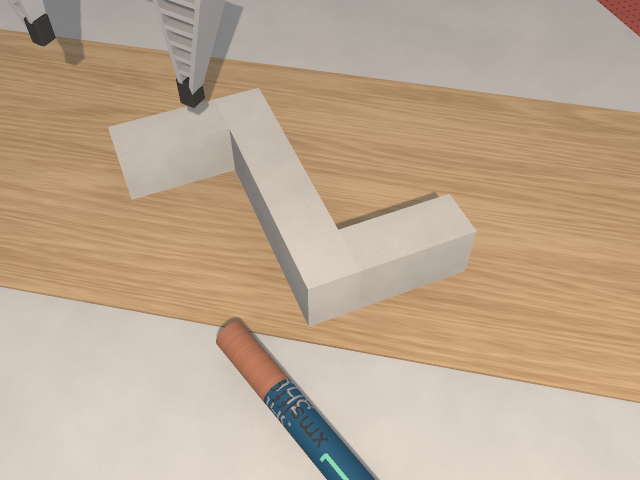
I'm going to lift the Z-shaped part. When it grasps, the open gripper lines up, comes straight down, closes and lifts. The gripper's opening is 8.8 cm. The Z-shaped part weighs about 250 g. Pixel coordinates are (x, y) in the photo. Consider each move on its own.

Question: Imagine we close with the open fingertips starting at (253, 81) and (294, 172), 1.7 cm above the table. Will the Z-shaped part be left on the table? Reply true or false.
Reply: true

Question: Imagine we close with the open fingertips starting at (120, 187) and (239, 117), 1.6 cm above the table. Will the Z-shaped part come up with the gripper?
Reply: No.

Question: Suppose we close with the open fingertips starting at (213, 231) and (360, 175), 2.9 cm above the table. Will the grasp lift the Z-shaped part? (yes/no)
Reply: yes
